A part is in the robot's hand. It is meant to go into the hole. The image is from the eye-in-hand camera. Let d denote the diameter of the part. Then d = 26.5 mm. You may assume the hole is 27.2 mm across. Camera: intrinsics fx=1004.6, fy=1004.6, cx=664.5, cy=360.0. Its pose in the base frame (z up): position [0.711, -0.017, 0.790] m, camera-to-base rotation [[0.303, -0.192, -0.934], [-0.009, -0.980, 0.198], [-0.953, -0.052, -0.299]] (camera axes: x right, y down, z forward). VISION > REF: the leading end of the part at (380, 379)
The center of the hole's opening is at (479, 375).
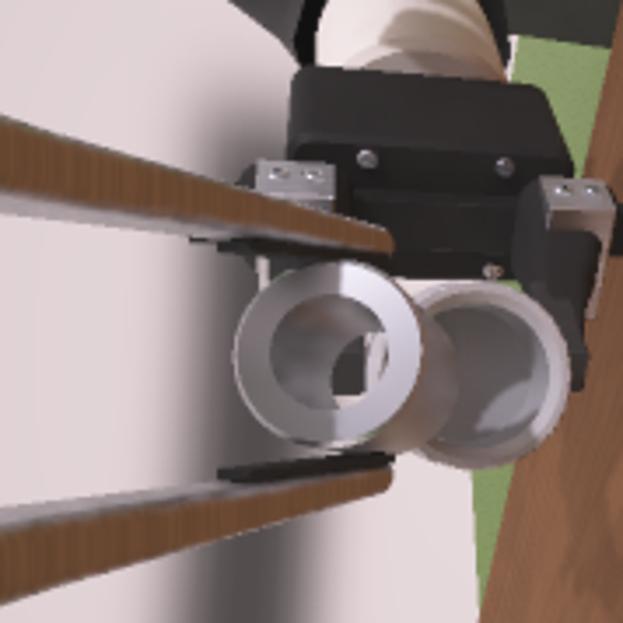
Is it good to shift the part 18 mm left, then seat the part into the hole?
No. That move goes the wrong way. Tilt the part's tail end 15° right and 8° down in the image, pivoting on its leading end. Shift the part 18 mm right. Then slide it straight in.
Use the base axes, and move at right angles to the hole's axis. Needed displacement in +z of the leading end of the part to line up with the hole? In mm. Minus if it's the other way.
-18
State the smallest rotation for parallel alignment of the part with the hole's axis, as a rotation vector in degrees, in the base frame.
[3, 16, -7]
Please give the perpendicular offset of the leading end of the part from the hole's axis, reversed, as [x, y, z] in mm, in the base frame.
[-0.1, 1.3, -18.0]
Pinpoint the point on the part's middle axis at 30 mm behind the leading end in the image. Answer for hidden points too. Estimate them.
(330, 351)
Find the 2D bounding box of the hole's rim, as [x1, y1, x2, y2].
[403, 302, 551, 449]
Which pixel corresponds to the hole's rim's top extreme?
(479, 302)
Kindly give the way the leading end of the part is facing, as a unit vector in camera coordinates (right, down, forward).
[-0.05, 0.14, 0.99]
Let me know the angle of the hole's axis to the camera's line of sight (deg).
8°
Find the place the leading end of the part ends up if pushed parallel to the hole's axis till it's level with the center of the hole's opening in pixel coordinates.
(376, 377)
